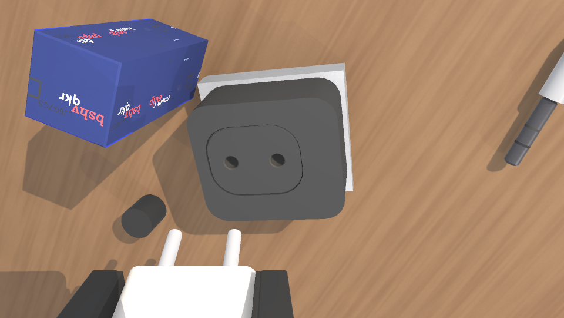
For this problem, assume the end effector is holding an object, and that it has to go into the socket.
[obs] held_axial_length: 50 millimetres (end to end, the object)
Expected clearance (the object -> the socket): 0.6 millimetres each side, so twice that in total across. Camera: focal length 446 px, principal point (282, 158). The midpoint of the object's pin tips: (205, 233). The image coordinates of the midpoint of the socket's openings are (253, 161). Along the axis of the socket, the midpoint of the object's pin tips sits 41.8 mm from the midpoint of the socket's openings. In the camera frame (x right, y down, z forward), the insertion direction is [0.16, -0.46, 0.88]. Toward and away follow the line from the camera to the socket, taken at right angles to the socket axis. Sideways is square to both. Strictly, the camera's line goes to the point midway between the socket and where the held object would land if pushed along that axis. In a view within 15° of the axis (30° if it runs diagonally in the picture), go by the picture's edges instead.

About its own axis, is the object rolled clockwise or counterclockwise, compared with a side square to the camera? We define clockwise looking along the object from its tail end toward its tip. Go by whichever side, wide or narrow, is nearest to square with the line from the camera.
Counterclockwise

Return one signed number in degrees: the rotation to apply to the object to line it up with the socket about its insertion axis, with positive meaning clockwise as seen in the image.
-8

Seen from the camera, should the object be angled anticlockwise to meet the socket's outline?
Yes

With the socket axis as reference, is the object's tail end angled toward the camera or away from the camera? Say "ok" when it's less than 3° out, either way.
ok

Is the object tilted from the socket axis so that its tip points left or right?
Left

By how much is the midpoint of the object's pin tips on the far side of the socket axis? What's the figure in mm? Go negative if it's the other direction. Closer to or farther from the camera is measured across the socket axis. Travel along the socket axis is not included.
7

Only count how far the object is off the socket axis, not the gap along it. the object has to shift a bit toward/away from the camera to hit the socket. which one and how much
toward, 7 mm
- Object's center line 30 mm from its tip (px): (188, 309)
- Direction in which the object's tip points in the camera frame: [0.00, -0.53, 0.85]
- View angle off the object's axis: 42°
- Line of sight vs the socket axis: 31°
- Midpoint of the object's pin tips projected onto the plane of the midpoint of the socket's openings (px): (237, 170)
